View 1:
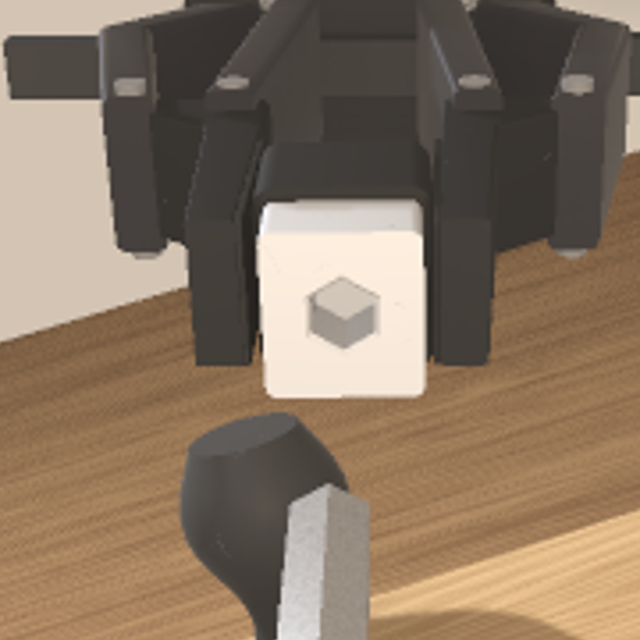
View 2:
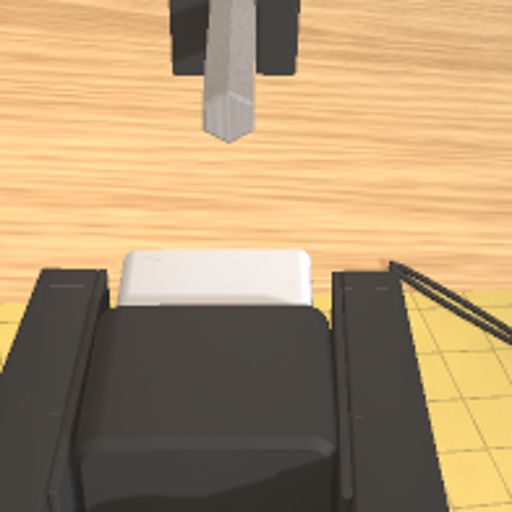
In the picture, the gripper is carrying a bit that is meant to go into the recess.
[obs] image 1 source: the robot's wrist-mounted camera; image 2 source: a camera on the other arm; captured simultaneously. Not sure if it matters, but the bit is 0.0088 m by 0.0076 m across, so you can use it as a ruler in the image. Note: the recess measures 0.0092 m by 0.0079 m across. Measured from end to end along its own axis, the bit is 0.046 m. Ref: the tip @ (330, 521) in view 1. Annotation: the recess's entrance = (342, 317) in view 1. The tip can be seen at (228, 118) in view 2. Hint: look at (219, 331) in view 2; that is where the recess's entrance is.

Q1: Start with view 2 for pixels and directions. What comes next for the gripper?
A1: It's lined up and straight, so push it straight in.

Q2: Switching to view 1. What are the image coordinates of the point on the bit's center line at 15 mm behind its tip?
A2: (325, 600)

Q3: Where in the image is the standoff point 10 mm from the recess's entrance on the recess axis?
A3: (341, 349)

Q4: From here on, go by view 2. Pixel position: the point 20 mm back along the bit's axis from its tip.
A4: (231, 61)

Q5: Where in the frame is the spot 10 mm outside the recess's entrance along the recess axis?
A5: (221, 281)

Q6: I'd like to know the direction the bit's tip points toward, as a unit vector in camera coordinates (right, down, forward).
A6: [0.01, 0.55, -0.83]

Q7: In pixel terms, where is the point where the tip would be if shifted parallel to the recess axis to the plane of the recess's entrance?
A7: (219, 331)

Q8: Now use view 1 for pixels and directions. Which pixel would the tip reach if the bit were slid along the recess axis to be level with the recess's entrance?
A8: (342, 317)
